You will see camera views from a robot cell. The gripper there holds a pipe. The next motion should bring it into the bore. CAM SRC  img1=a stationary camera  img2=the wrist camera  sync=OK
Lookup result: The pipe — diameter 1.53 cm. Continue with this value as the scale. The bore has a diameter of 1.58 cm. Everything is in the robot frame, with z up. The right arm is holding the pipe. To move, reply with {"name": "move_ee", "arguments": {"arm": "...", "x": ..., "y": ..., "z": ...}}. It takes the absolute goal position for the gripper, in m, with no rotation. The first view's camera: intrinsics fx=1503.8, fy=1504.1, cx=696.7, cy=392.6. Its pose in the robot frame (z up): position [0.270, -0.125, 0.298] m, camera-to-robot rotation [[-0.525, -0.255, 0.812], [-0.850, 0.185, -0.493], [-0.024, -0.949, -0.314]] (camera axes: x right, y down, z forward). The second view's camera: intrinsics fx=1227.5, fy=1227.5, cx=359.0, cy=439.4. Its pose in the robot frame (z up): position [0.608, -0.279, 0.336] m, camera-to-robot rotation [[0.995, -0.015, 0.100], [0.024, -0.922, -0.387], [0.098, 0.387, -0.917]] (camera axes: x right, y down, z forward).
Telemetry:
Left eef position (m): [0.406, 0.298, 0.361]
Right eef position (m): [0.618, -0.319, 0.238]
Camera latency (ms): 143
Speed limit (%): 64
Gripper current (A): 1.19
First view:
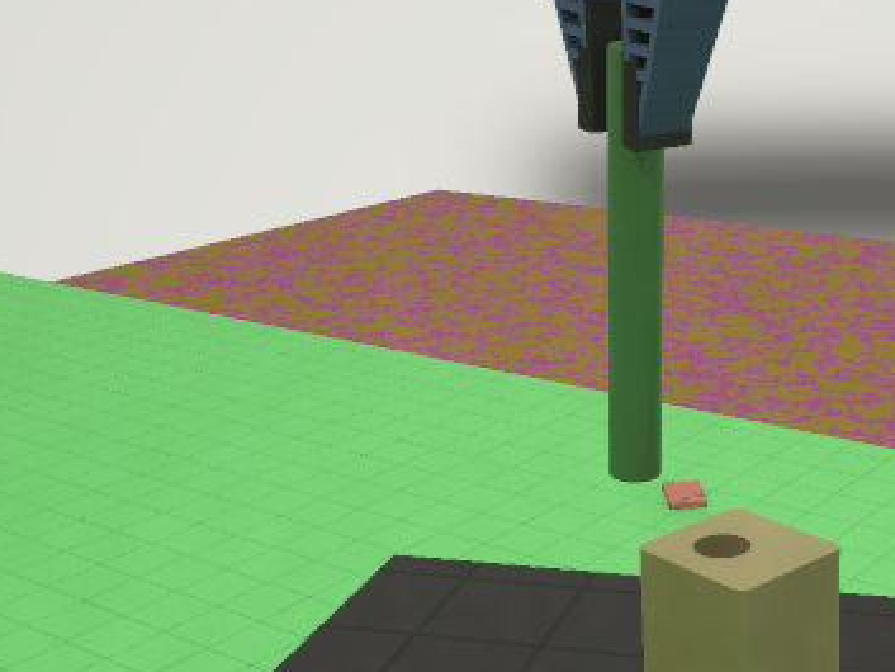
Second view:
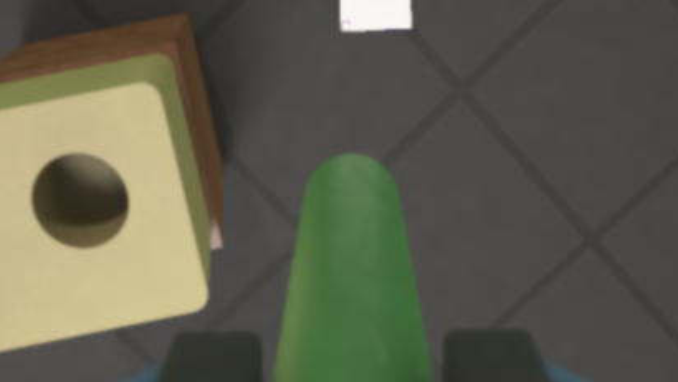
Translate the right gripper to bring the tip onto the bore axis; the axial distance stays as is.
{"name": "move_ee", "arguments": {"arm": "right", "x": 0.574, "y": -0.321, "z": 0.238}}

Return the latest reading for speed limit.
64%
